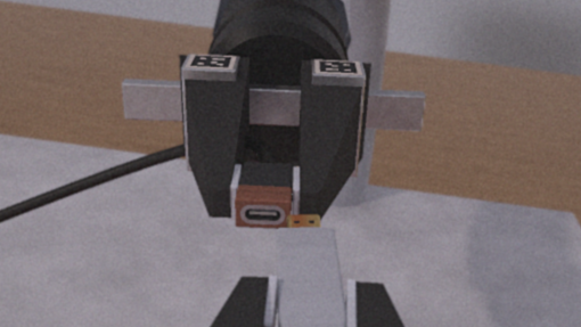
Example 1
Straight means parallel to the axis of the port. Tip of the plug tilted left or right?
Left

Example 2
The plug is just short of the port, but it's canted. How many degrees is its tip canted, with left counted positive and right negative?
+5°

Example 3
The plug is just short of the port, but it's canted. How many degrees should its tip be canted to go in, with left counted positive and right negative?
-5°

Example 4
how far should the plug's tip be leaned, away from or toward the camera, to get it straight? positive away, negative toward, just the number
+8°

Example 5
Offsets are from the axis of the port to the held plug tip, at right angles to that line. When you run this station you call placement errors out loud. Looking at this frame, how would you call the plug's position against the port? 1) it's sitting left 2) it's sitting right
2

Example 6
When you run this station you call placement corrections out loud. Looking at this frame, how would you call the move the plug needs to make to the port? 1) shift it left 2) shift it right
1
